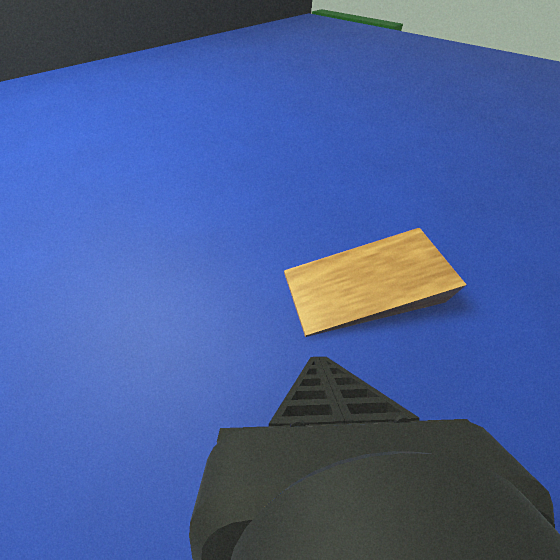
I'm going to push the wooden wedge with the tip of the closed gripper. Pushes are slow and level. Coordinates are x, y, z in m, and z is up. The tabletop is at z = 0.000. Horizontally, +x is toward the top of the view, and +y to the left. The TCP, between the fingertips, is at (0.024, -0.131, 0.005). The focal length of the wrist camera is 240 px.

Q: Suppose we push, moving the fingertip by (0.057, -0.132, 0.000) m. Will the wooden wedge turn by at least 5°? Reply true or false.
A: false
